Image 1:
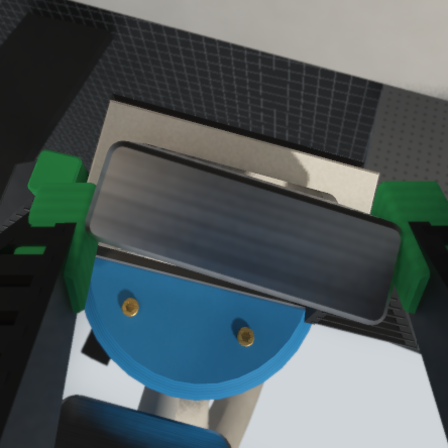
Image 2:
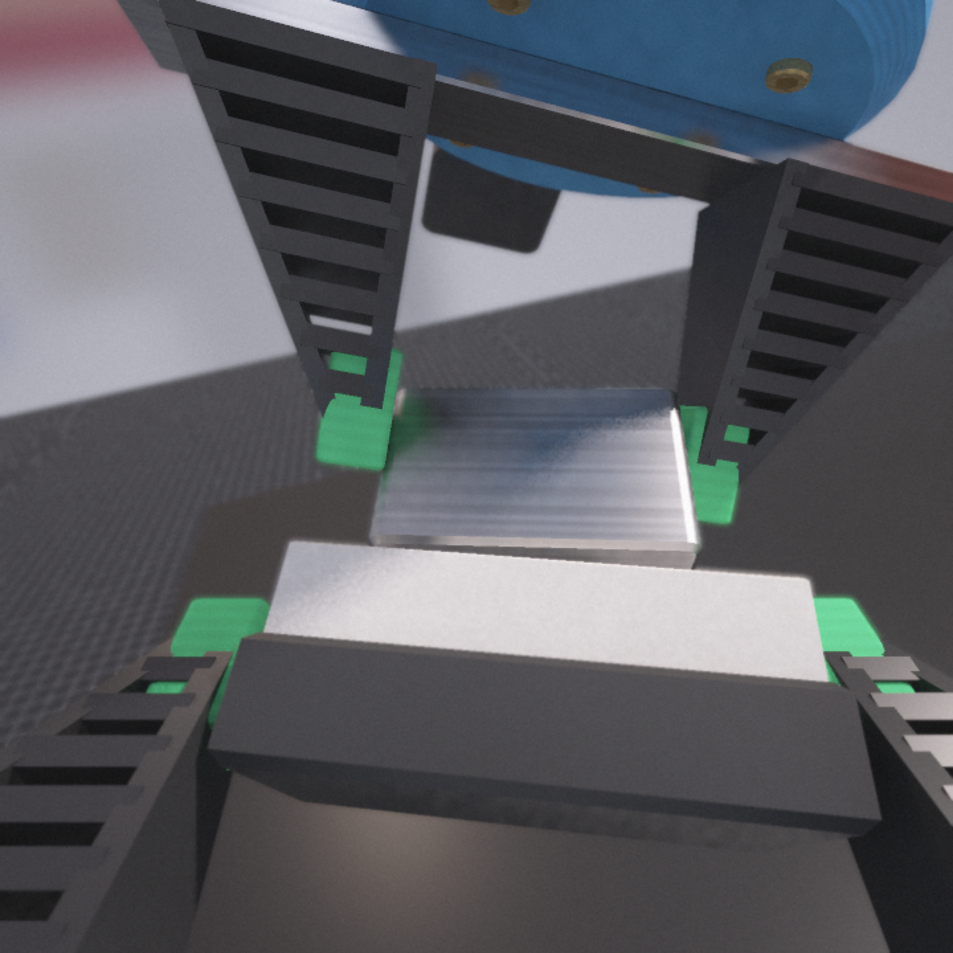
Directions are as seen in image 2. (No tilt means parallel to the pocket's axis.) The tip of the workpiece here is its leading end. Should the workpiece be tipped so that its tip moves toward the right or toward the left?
Its tip should move toward the left.
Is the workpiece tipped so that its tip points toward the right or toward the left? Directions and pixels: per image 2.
Its tip points toward the right.
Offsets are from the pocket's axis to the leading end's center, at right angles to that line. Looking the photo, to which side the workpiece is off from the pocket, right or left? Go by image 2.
Left
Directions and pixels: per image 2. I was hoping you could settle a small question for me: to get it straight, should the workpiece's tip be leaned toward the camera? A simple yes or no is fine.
No
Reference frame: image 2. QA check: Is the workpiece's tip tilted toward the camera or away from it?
The tip is tilted 3° toward the camera.
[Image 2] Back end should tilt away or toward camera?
toward
